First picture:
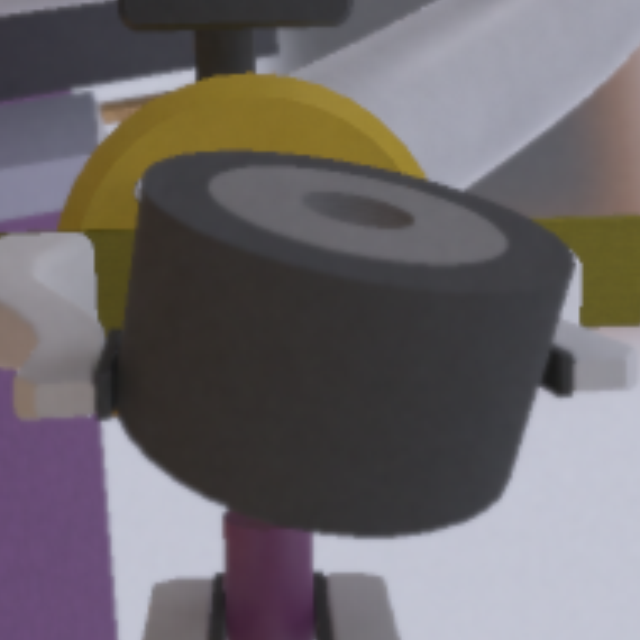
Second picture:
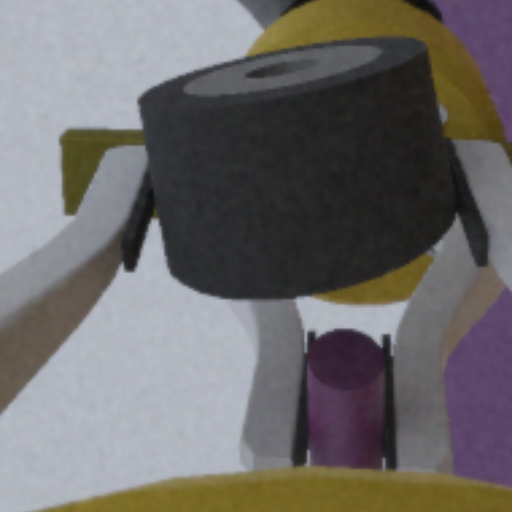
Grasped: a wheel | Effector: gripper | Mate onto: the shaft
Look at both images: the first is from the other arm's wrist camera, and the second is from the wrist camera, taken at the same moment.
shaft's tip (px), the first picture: (267, 514)
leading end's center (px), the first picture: (311, 423)
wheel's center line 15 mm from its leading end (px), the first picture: (342, 279)
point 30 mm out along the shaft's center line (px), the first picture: (259, 233)
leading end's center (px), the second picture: (312, 231)
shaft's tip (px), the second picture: (345, 358)
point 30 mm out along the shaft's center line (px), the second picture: (345, 143)
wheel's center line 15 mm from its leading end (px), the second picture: (292, 118)
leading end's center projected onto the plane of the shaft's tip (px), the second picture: (313, 306)
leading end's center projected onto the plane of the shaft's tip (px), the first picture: (314, 540)
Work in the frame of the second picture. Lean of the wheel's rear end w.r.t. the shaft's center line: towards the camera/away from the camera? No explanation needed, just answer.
away
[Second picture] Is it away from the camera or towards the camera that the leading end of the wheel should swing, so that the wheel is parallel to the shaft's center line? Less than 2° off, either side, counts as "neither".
away
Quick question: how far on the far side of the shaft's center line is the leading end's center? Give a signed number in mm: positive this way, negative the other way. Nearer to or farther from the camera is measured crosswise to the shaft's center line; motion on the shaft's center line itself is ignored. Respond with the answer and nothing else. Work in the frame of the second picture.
8.6
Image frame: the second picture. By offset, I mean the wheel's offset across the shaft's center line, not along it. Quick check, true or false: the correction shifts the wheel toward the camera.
True
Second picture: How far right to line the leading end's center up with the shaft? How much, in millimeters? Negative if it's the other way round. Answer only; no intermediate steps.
4.1
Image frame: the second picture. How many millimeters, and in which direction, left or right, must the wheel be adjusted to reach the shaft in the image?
4.1 mm, right
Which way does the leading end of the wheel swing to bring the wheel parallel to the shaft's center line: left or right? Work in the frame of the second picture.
left
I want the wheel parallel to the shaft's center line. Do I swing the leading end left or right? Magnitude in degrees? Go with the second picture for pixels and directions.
10° left
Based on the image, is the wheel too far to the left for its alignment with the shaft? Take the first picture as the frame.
No
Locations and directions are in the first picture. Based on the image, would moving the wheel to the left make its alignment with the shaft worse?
No
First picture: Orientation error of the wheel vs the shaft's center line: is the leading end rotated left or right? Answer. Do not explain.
left
